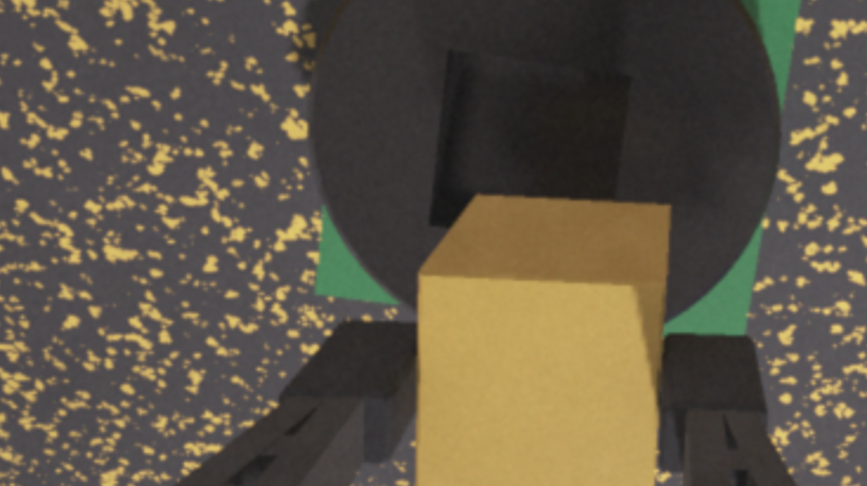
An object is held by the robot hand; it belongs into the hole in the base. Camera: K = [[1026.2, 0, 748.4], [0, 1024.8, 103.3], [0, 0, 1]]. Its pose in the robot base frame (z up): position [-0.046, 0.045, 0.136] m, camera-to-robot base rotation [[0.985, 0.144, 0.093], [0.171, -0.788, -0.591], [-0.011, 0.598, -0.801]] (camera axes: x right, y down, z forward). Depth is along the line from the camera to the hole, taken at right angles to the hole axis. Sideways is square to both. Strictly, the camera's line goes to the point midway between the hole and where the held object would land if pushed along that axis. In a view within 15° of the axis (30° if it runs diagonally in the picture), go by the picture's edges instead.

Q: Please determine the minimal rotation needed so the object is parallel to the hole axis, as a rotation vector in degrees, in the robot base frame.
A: [0, 0, 0]
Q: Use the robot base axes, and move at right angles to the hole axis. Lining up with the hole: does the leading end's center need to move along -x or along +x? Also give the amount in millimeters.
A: 8.7 mm -x
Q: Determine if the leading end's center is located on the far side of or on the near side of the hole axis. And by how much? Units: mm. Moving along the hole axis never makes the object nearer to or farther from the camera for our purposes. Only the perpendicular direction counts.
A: 10.6 mm to the far side
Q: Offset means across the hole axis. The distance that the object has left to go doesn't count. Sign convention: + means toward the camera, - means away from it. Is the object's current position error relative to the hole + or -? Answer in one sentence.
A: The error is -.
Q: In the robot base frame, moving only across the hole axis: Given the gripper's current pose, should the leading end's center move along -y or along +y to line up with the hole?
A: +y
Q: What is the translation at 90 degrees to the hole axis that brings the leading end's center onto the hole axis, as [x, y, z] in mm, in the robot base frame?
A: [-8.7, 11.9, -6.1]
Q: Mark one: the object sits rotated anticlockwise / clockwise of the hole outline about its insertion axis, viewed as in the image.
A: anticlockwise
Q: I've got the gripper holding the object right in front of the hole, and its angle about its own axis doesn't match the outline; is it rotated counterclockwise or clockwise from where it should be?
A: It's rotated 5° counterclockwise from where it should be.
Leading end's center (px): x=570, y=290
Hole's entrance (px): x=529, y=151
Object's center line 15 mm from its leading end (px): x=555, y=338
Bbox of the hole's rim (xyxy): [428, 49, 632, 249]
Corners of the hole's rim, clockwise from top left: x=448, y=49, x=632, y=76, x=607, y=249, x=428, y=225
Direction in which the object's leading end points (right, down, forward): [-0.06, -0.17, 0.98]
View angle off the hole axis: 15°
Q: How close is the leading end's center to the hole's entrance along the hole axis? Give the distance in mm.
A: Can't tell exactly from nearly end-on: roughly 1 to 16 mm. A look from the side would help.
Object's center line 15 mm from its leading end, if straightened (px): x=556, y=338
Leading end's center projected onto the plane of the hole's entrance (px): x=581, y=254
